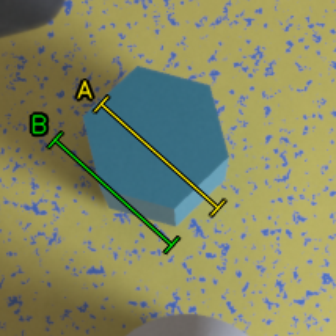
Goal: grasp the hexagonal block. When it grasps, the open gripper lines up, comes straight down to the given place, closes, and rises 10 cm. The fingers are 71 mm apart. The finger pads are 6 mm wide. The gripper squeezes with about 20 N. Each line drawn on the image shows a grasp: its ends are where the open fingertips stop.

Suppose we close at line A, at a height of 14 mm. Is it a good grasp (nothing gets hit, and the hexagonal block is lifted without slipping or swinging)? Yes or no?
Yes
